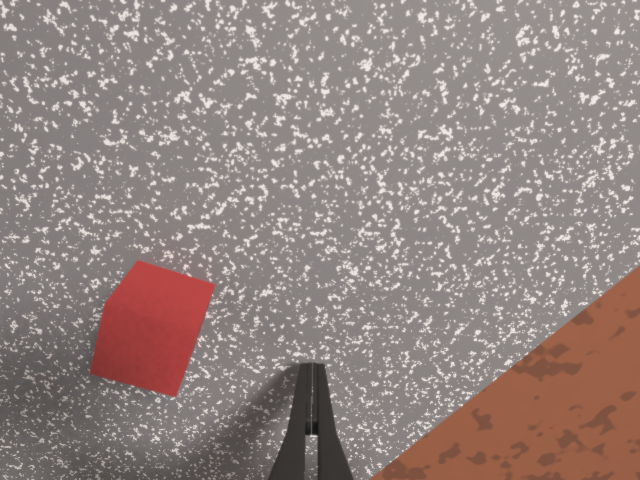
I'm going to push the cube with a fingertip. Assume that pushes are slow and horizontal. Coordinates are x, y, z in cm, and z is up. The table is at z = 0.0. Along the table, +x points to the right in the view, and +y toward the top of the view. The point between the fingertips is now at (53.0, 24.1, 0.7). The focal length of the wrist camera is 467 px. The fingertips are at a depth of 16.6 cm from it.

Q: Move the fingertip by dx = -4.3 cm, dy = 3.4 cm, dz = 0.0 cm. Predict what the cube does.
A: It slides, and turns counterclockwise by about 45° (seen from above).

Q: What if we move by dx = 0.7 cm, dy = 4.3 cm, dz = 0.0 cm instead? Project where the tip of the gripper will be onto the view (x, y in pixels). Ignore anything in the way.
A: (333, 261)

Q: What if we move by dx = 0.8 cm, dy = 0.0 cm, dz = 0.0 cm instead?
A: (335, 369)
